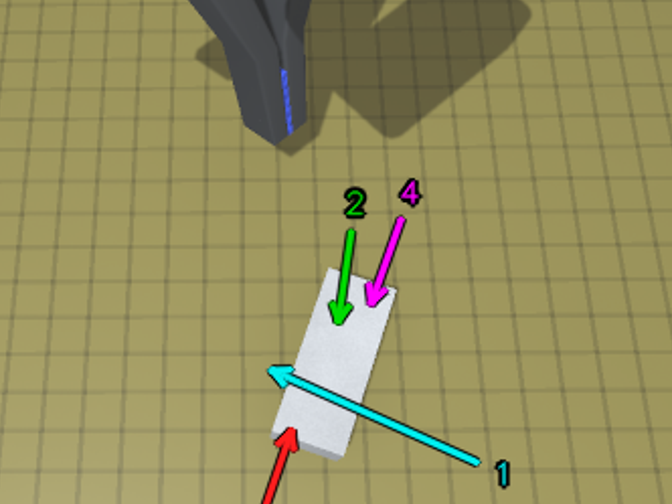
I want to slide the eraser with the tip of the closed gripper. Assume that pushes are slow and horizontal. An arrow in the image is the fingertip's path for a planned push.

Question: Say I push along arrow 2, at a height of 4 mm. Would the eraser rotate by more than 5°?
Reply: No
